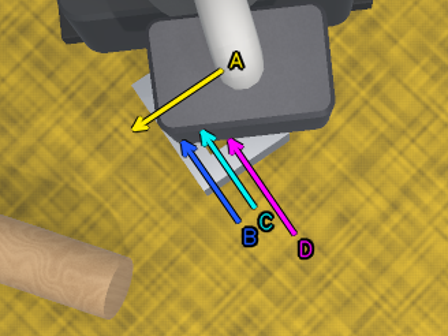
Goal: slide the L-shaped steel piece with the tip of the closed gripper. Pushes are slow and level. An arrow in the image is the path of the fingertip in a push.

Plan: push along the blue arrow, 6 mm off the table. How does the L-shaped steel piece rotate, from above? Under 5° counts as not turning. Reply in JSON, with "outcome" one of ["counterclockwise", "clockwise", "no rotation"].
{"outcome": "clockwise"}
